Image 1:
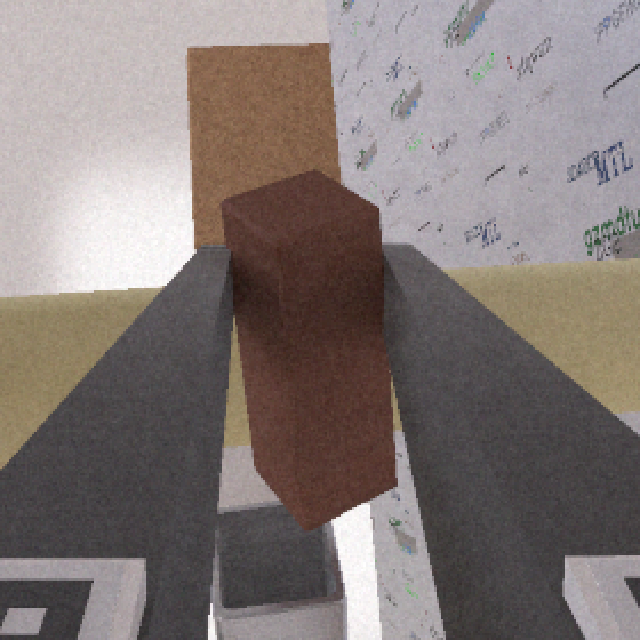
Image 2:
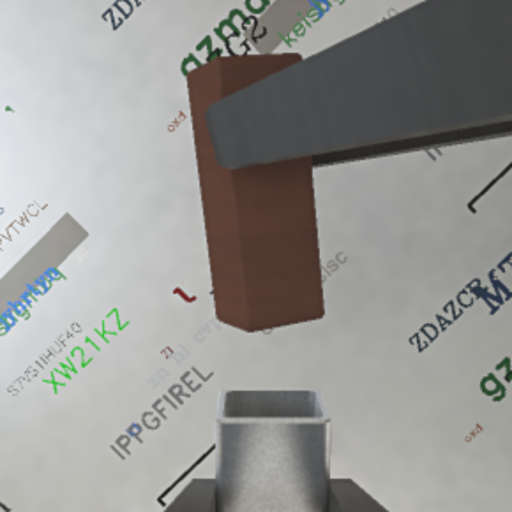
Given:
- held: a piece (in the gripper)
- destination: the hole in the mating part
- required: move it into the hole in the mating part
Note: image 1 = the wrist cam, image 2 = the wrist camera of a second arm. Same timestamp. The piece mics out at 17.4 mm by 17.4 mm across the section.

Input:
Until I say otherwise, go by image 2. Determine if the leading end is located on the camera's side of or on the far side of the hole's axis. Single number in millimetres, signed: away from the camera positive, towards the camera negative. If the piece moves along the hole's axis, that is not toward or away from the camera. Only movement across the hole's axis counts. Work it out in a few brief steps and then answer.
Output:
Image 2: leading end at (269, 320), hole at (271, 403)
Image 1: leading end at (324, 479), hole at (273, 552)
Let g be the gap along the axis, d the offset away from image 2's camera, and s the offset to the right in image 2
s ≈ -0.6 mm
In image 2 it looks 17.3 mm out along the axis: 0.96 g + 0.29 d = 17.3
In image 1 it looks 9.4 mm across the axis (right is positive): 1.0 d = 9.4
Solving: g = 15.2 mm, d = 9.4 mm
=> 9.4
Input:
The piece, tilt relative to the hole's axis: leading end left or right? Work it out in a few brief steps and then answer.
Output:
Leading end at (269, 320)
50 mm back along its center line: (242, 64)
If it were straight, that would be at (270, 63)
The difference has a component of 28.5 px left
At about 5.24 px/mm, that's 28.5 / 5.24 = 5.4 mm
Its tail end leans asin(5.4 / 50) = 6° that way, so its leading end points right
=> Right
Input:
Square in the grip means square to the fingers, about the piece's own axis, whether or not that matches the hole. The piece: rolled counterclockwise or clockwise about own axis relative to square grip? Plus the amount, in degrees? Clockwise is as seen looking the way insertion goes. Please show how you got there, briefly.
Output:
Across its leading end, its midline runs from (234, 327) to (303, 313)
Square in the fingers, that would run from (231, 323) to (308, 316)
So it's rolled about 29° counterclockwise
=> Counterclockwise, 29°
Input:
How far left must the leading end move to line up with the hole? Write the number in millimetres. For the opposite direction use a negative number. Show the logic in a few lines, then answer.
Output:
Leading end at (269, 320), hole at (271, 403)
Gap along the axis ≈ 15.2 mm
Pushed straight in, it lands at (269, 390)
Its miss has a component of 2.8 px left
Scale that way ≈ 4.88 px/mm
Offset = 2.8 / 4.88 = 0.6 mm
=> -0.6
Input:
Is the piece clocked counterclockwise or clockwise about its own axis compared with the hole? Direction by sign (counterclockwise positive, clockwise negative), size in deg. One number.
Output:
24
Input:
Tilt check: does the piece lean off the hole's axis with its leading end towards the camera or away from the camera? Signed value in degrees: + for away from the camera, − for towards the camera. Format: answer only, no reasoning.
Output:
1
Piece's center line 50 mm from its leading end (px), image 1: (297, 204)
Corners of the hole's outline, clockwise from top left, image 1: (215, 513), (320, 499), (337, 594), (221, 610)
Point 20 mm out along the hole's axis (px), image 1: (265, 466)
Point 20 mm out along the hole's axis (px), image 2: (272, 304)
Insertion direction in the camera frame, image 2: [0.00, 0.97, 0.22]
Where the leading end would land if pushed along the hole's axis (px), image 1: (328, 543)
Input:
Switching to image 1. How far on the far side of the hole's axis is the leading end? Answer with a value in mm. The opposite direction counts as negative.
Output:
1.0
